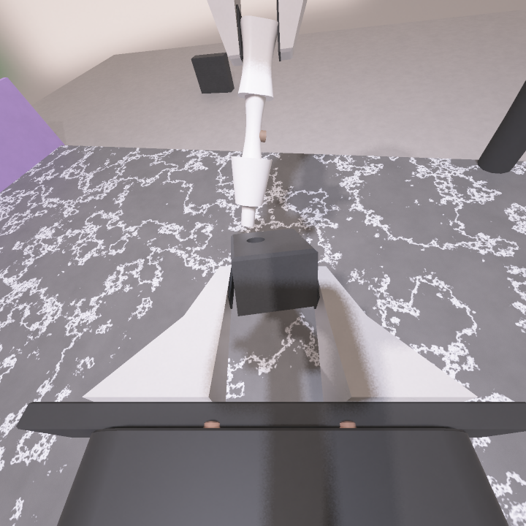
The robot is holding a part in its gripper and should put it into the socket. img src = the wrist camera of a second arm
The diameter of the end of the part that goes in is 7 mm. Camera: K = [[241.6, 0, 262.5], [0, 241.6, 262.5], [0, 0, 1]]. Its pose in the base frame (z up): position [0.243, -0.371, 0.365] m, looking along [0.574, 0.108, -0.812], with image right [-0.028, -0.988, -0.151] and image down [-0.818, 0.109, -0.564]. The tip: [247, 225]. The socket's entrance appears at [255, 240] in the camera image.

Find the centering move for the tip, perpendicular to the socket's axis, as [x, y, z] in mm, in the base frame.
[-21.9, -6.4, 13.6]
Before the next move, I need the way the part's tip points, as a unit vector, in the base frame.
[-0.52, 0.23, -0.82]
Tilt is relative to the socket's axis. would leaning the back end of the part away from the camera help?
yes
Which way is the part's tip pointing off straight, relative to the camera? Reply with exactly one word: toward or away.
away
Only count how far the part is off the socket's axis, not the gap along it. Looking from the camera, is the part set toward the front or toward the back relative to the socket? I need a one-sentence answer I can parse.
It is set toward the back.
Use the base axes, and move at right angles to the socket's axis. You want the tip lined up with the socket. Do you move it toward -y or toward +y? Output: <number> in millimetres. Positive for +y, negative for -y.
-6
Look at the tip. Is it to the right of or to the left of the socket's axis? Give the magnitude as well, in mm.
Left, 3 mm
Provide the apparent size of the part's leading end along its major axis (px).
13 px
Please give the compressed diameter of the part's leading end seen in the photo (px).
3 px
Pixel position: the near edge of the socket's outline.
[256, 242]
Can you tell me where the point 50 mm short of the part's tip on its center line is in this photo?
[254, 115]
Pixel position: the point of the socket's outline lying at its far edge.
[255, 237]
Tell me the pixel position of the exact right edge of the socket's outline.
[264, 239]
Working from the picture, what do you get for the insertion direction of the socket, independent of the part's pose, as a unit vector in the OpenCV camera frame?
[0.07, 0.92, 0.37]
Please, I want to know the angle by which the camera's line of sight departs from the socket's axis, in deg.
74°
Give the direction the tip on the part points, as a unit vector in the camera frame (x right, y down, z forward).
[-0.08, 0.91, 0.40]
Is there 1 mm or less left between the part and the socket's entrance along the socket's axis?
Yes
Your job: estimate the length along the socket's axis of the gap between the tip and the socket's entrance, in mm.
1 mm
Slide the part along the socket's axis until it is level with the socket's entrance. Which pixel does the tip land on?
[247, 226]
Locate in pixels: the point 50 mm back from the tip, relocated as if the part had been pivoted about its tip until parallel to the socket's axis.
[237, 115]
